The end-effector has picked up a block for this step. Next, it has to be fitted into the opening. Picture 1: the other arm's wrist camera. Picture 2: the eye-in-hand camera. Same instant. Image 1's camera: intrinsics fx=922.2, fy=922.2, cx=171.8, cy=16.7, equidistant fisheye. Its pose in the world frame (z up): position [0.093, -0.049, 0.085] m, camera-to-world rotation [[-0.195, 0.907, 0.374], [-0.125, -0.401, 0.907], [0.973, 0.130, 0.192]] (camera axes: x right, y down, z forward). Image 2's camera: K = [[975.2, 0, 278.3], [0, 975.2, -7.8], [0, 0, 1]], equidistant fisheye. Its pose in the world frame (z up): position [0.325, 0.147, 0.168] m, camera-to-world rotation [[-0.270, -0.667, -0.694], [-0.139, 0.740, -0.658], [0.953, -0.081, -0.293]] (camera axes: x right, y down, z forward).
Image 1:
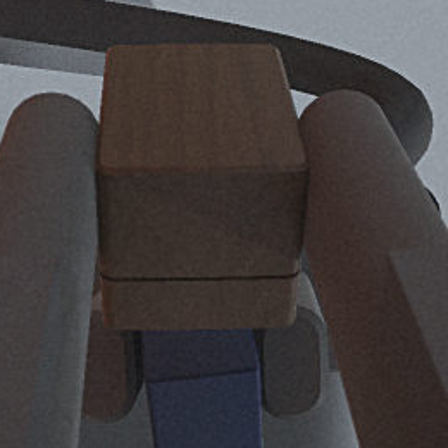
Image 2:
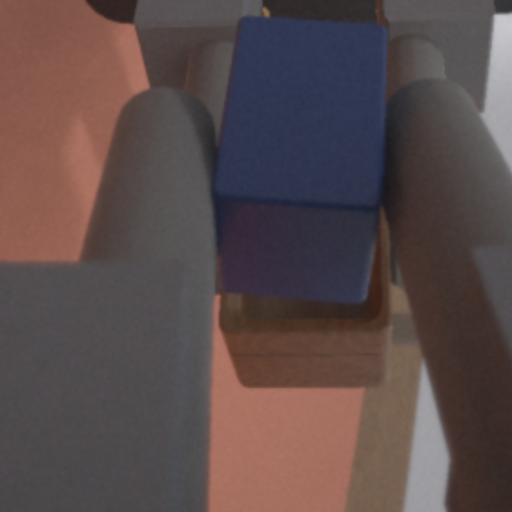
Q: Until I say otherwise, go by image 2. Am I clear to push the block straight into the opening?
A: Not yet. Tilt the block's back end 5° to the left, pivoting on its leading end. Roll it 3° anticlockwise, as seen from its back end. Move the block 9.4 mm away from the viewer. Then guide it straight in.
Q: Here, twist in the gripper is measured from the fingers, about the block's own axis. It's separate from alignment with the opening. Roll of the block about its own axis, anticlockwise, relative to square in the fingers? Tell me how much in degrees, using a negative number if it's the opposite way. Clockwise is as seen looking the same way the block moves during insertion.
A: -8
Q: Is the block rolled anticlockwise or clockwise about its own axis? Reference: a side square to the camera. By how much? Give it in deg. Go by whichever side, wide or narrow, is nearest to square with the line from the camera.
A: 3° clockwise
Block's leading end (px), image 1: (194, 321)
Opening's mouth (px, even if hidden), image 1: (194, 251)
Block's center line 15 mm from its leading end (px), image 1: (199, 378)
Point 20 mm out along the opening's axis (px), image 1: (192, 339)
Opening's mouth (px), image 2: (306, 231)
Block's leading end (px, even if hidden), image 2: (300, 209)
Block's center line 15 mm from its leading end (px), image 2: (303, 150)
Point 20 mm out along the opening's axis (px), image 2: (299, 171)
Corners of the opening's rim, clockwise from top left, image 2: (248, 156), (367, 154), (370, 313), (239, 314)
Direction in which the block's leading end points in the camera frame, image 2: [0.00, 0.70, 0.71]
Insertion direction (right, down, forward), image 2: [0.08, 0.67, 0.74]
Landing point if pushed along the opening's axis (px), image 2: (309, 279)
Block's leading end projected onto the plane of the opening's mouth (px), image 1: (196, 217)
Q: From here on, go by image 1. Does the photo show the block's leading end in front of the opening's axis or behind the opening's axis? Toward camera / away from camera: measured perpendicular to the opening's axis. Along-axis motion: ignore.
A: Behind
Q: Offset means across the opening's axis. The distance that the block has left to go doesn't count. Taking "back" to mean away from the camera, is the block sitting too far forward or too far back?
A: too far back
